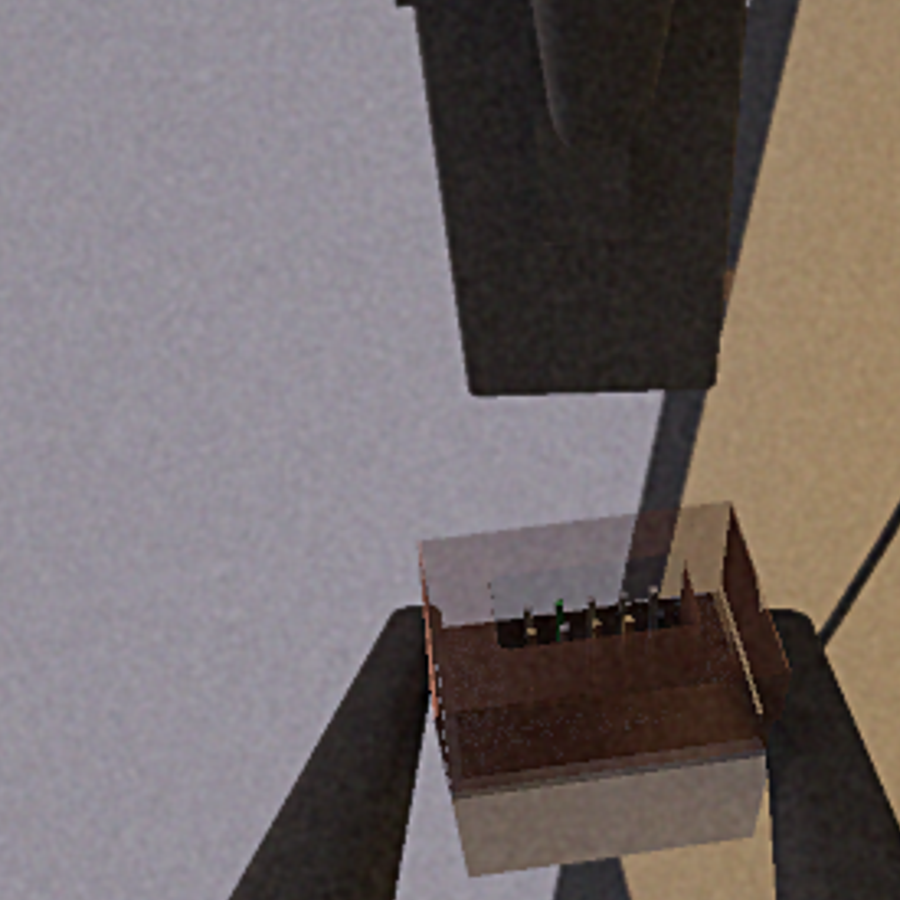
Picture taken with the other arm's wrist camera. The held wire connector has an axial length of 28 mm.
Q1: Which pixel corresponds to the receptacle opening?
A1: (593, 599)

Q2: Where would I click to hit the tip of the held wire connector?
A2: (591, 359)

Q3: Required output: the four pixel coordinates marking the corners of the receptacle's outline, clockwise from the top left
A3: (488, 577), (681, 552), (703, 623), (499, 650)

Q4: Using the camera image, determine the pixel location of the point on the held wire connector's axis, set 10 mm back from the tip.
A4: (587, 234)

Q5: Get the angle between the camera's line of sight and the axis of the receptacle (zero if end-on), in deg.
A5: 41.2°

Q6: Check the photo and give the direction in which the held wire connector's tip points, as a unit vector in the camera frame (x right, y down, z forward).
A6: [0.06, 0.60, 0.80]

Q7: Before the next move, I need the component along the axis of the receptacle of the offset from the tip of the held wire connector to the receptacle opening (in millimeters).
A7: 24.6 mm

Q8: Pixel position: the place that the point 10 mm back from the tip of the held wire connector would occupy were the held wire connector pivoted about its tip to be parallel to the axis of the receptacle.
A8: (590, 234)

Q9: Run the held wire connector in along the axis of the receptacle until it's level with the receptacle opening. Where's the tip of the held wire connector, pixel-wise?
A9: (593, 582)

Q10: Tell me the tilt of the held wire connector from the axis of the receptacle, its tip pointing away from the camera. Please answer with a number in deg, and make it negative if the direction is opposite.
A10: +0.1

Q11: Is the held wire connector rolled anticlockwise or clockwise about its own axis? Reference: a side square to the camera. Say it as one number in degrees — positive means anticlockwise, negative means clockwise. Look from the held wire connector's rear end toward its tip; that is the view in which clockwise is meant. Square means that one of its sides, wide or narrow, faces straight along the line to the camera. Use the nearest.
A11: -1.0

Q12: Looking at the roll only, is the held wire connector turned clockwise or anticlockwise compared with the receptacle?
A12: Clockwise

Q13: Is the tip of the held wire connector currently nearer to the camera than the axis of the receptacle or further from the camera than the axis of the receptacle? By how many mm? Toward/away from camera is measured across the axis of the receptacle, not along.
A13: Further, 2.2 mm

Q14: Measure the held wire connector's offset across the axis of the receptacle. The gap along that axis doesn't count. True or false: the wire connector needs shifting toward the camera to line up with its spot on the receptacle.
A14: True

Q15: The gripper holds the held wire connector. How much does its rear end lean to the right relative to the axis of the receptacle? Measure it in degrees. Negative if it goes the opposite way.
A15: -0.9

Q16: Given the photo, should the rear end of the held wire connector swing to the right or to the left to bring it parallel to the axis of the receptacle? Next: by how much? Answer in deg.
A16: Right, 0.9°
